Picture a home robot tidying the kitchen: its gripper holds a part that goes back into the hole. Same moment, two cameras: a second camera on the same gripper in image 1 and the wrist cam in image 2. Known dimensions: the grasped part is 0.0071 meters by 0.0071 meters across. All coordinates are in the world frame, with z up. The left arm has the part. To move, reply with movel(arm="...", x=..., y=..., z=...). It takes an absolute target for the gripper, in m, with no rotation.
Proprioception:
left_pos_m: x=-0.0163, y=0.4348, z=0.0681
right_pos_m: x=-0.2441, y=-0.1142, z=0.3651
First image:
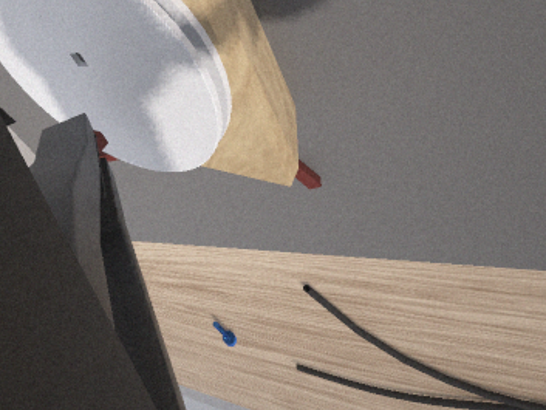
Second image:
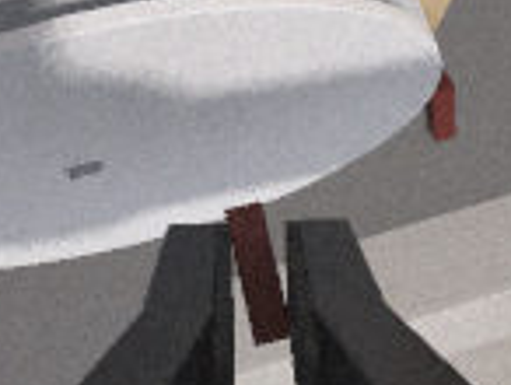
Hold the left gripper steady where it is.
movel(arm="left", x=-0.0163, y=0.4348, z=0.0681)
